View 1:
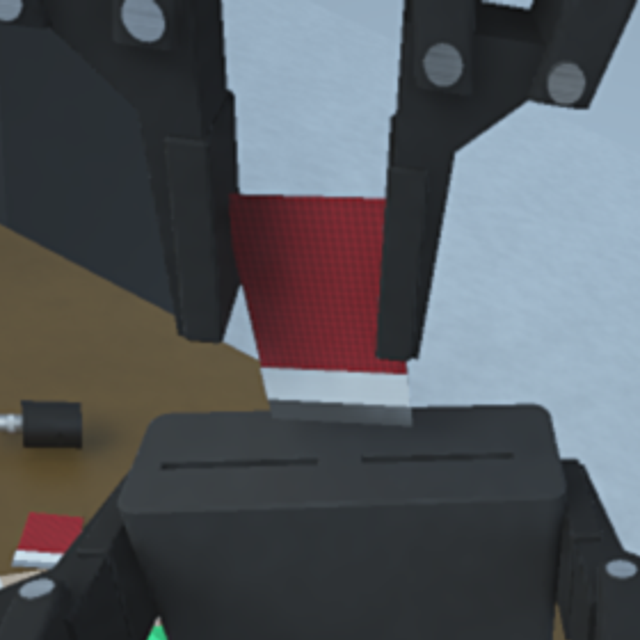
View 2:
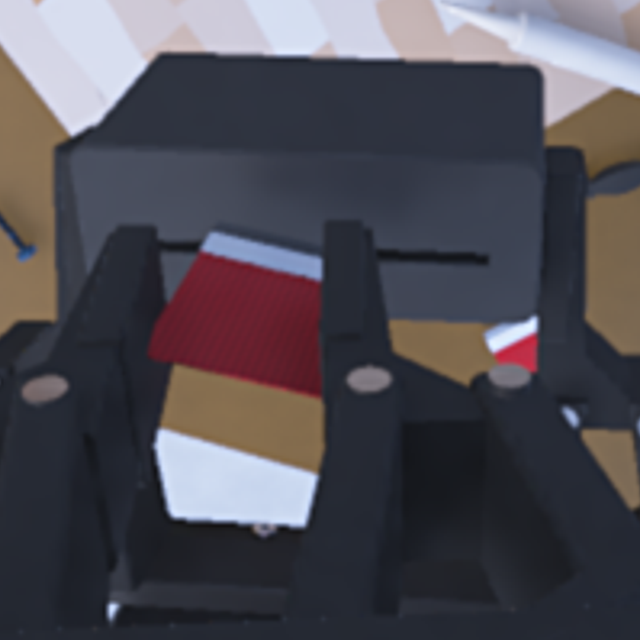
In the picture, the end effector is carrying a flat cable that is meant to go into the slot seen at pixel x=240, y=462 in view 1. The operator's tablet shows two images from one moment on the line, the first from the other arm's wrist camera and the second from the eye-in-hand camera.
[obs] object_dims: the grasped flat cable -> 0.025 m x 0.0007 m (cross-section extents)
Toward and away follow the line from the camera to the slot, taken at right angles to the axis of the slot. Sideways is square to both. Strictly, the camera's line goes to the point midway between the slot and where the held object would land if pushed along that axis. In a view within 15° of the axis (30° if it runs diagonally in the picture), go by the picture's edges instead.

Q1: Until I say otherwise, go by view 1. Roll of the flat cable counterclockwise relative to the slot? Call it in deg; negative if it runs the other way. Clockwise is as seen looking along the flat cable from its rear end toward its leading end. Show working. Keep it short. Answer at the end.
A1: Across its leading end, its midline runs from (275, 417) to (410, 425)
Matched to the slot, that would run from (272, 425) to (412, 417)
So it's rolled about 12° clockwise
Final answer: -12

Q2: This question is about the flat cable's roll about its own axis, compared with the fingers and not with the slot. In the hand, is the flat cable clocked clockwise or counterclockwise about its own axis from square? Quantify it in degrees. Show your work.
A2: Across its leading end, its midline runs from (275, 417) to (410, 425)
Square in the fingers, that would run from (272, 425) to (412, 417)
So it's rolled about 12° clockwise
Final answer: 12° clockwise

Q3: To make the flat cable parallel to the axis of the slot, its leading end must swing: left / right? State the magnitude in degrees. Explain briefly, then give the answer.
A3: Leading end at (342, 421)
30 mm back along its center line: (313, 253)
If it were straight, that would be at (321, 253)
The difference has a component of 7.5 px left
At about 6.75 px/mm, that's 7.5 / 6.75 = 1.1 mm
Its rear end leans asin(1.1 / 30) = 2° that way, so its leading end points right
Final answer: 2° left

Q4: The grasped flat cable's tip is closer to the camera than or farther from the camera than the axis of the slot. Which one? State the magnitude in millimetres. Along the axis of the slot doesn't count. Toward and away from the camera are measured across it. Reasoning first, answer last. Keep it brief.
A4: View 1: leading end at (342, 421), slot at (240, 462)
View 2: leading end at (297, 241), slot at (195, 247)
Let g be the gap along the axis, d the offset away from view 1's camera, and s the offset to the right in view 1
s ≈ 18.2 mm
In view 1 it looks 3.8 mm out along the axis: 0.82 g + 0.57 d - 0.04 s = 3.8
In view 2 it looks -8.3 mm out along the axis: 0.51 g - 0.64 d - 0.57 s = -8.3
Solving: g = 5.0 mm, d = 0.7 mm
Final answer: 0.7 mm farther

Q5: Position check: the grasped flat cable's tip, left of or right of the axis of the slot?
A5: right

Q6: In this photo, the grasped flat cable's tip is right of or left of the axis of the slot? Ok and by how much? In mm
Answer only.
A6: 18.2 mm right
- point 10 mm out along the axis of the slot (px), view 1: (229, 413)
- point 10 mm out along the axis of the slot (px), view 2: (179, 277)
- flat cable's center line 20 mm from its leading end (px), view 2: (267, 305)
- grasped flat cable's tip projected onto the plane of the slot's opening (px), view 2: (302, 227)
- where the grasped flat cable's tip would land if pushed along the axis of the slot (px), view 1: (345, 444)

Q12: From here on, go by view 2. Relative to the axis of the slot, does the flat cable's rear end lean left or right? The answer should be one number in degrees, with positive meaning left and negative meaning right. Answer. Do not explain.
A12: 2

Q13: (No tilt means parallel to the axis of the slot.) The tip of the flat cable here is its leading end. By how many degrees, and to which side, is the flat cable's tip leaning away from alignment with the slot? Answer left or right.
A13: 2 degrees, right

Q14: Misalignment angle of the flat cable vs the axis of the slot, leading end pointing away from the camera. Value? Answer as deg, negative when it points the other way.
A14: -1
